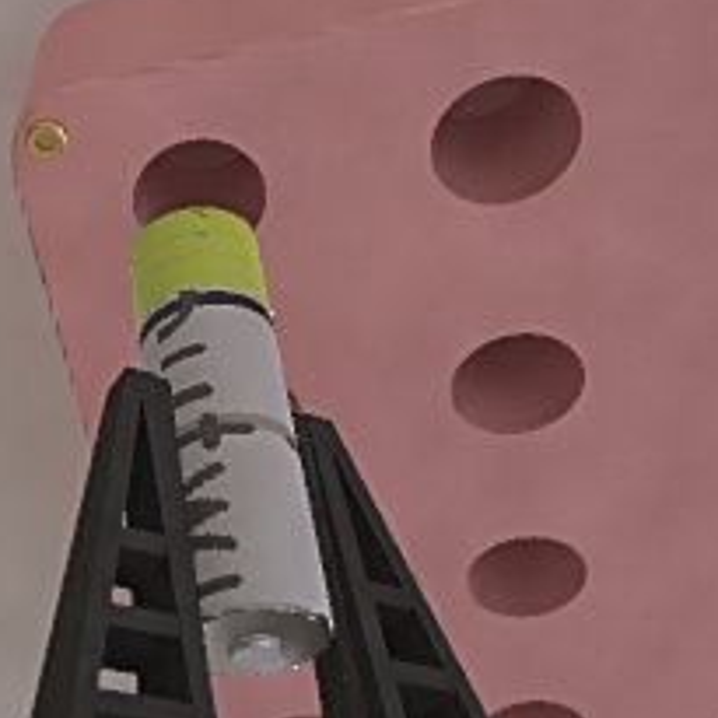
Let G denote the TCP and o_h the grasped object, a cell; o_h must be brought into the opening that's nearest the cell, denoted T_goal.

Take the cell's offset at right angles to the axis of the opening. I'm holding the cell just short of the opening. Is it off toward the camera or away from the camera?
It's off away from the camera.

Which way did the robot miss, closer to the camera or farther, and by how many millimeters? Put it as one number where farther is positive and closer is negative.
+1.2 mm

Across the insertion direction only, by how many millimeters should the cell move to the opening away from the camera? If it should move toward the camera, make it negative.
-1.2 mm

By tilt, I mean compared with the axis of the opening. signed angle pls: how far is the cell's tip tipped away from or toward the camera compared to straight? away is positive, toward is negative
-16.0°

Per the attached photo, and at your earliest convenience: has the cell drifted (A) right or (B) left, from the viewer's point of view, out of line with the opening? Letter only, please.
B

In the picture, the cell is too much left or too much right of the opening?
Too much left

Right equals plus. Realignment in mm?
0.7 mm

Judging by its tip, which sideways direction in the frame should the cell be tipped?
Right

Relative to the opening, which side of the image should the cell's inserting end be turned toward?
Right

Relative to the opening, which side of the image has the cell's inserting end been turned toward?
Left
